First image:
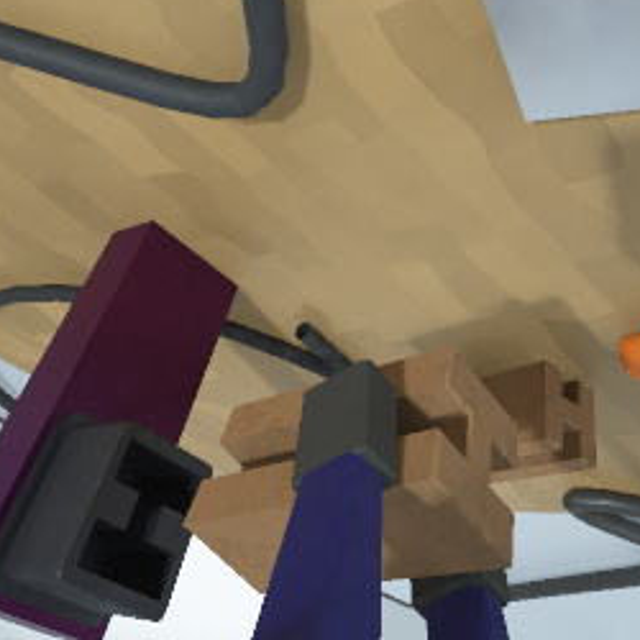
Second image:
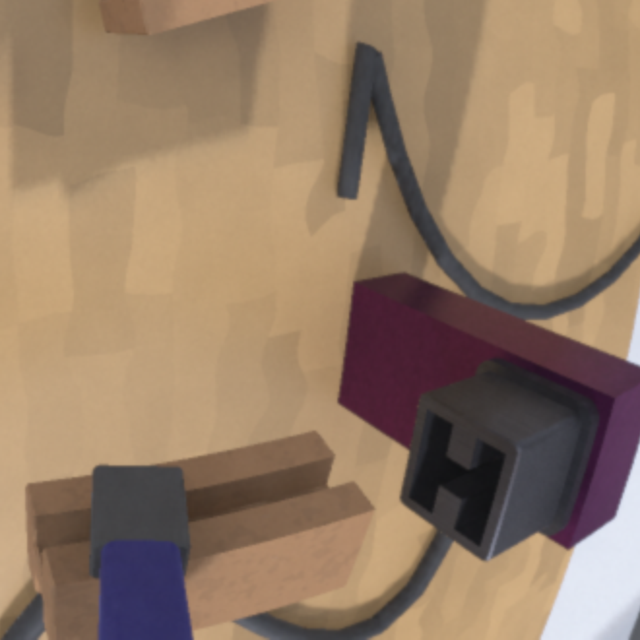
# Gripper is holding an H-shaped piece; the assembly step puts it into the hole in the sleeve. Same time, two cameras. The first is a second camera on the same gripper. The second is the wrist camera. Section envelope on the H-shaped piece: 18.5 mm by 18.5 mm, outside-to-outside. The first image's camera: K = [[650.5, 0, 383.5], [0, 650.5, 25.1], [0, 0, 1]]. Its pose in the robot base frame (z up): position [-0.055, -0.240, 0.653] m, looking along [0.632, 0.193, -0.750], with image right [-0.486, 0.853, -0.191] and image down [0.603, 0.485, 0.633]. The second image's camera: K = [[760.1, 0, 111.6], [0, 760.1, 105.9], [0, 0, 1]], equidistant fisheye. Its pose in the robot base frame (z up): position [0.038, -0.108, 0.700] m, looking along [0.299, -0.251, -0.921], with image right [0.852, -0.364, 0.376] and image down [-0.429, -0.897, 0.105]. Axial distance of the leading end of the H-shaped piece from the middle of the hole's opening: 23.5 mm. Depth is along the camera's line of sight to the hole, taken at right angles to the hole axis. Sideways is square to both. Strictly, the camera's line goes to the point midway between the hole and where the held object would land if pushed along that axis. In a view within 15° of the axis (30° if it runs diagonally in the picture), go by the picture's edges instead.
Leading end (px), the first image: [244, 496]
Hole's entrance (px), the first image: [145, 517]
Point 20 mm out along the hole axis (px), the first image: [221, 521]
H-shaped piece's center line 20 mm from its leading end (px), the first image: [336, 477]
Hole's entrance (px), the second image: [454, 477]
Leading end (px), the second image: [333, 508]
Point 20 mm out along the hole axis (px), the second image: [365, 514]
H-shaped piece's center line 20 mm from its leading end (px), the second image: [214, 540]
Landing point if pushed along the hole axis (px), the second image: [439, 468]
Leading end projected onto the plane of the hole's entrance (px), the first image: [155, 494]

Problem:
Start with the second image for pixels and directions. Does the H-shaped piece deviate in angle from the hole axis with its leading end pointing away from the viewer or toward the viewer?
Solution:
Toward

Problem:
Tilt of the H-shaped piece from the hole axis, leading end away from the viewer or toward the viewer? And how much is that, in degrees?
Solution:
7° toward

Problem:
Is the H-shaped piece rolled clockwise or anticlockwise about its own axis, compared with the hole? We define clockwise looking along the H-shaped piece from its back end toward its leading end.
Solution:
Clockwise

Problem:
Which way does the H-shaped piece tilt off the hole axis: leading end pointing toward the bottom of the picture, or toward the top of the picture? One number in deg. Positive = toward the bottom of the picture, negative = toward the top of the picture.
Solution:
3

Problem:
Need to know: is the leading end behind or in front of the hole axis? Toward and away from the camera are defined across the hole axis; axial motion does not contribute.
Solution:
Behind

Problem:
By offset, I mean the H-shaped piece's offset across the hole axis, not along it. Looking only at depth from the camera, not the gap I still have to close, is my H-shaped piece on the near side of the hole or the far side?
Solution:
It's on the far side.
